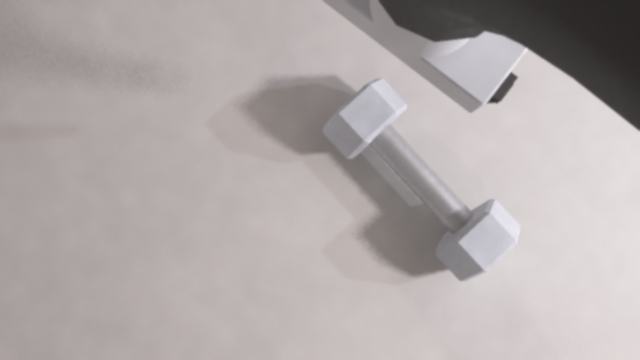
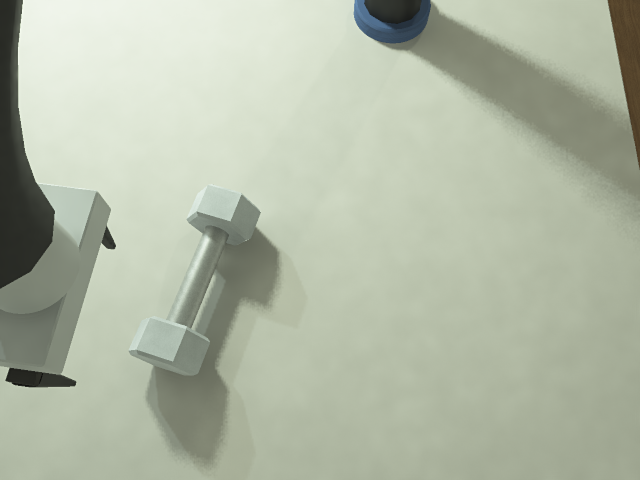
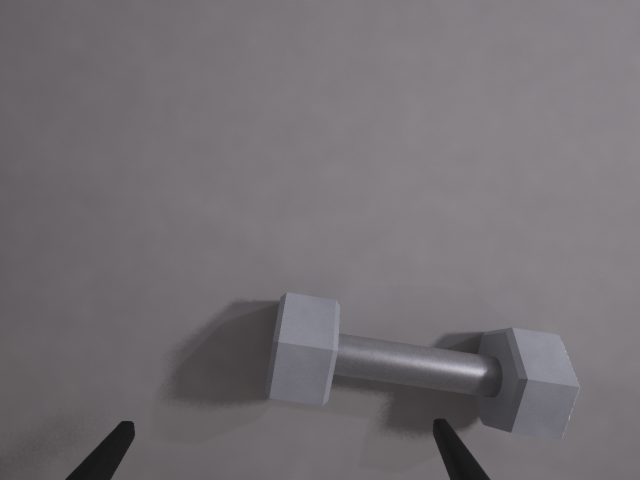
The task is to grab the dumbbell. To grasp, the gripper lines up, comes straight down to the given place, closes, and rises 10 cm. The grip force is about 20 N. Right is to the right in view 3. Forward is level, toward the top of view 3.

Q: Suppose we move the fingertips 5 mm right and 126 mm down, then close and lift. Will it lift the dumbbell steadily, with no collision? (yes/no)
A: no

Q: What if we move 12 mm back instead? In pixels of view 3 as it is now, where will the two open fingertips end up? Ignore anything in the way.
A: (138, 459) and (430, 456)

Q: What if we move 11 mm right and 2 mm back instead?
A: (168, 434) and (464, 432)
